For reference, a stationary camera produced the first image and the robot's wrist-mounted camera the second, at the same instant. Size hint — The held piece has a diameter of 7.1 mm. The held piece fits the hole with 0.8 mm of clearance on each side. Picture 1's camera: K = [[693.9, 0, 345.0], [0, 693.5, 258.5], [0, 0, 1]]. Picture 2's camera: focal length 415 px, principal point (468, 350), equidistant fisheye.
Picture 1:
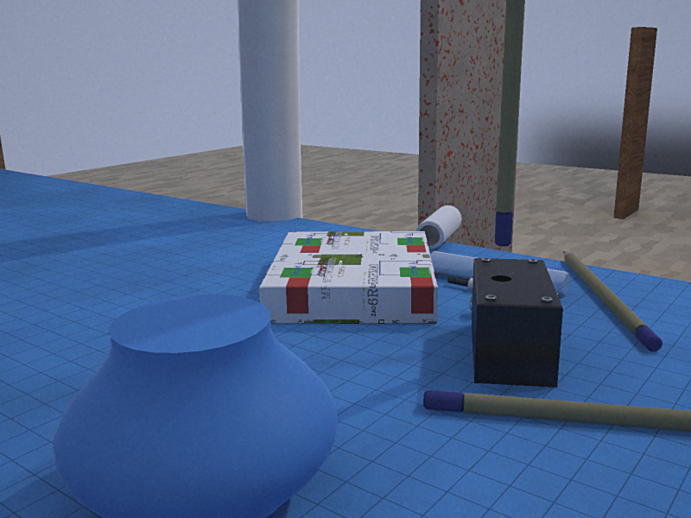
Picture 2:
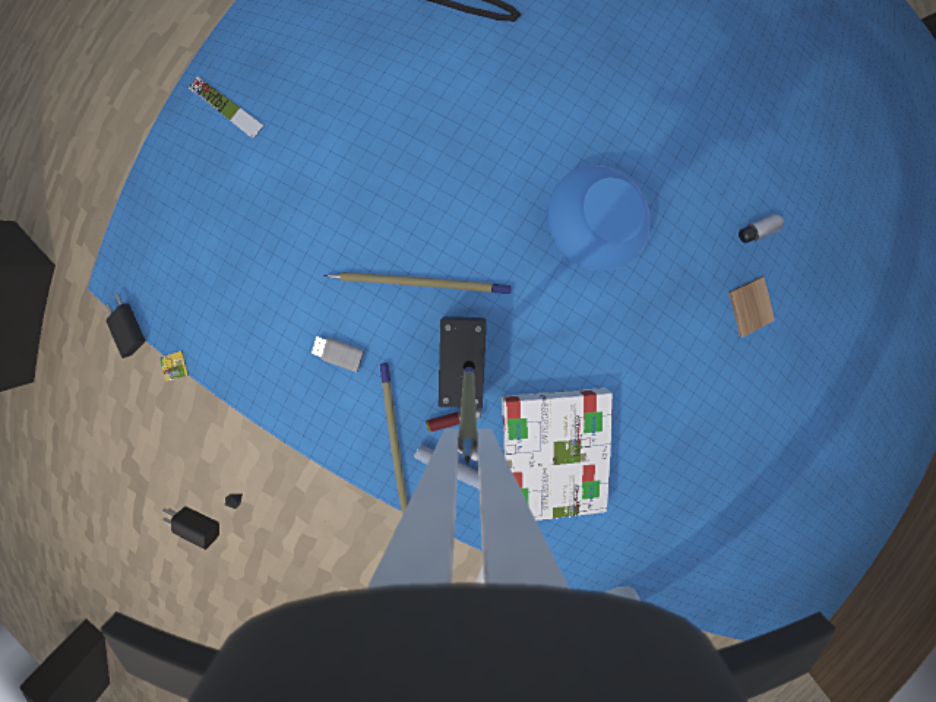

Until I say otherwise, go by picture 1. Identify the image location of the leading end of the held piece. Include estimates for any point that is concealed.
(502, 244)
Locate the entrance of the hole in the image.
(501, 278)
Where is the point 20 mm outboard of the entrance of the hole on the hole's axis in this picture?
(503, 233)
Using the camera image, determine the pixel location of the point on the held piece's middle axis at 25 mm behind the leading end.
(505, 186)
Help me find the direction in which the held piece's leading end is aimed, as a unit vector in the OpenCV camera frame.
[0.01, 0.96, 0.28]
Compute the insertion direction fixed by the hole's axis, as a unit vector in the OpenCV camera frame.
[0.02, 0.96, 0.28]
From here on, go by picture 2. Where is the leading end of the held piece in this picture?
(469, 371)
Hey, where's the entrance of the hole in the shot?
(468, 366)
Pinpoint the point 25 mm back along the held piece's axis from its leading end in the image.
(468, 379)
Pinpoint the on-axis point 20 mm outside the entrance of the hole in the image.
(469, 372)
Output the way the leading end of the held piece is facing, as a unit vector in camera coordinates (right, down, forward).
[0.01, -0.15, 0.99]
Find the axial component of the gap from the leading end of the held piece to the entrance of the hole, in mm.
14.9
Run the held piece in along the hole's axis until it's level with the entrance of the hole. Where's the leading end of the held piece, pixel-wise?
(469, 367)
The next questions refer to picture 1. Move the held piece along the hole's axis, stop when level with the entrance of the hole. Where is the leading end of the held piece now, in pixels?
(501, 278)
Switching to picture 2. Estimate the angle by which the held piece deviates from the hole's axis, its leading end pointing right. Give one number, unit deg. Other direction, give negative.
0
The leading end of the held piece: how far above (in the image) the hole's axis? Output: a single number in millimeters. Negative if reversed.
-0.6
